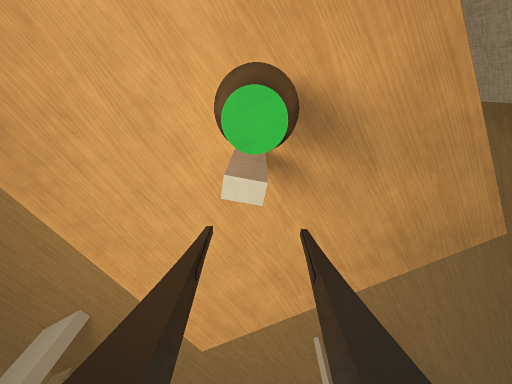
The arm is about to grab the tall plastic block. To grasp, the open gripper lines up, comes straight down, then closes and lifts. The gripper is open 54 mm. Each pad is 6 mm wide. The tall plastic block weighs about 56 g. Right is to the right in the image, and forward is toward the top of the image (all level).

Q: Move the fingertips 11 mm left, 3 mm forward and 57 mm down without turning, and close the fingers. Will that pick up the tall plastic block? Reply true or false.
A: true

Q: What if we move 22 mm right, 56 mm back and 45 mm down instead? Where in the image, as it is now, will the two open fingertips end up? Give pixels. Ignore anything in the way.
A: (251, 251) and (311, 253)

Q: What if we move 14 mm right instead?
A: (235, 229) and (322, 232)

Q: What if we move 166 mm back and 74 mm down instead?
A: (235, 305) and (279, 306)

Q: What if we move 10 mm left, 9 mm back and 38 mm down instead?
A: (211, 210) and (279, 212)

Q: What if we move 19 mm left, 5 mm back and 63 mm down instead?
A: (205, 192) and (266, 194)

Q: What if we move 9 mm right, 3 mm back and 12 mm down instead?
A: (229, 221) and (309, 224)

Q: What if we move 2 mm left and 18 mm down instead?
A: (215, 214) and (292, 216)

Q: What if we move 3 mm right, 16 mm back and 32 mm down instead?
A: (226, 222) and (295, 224)
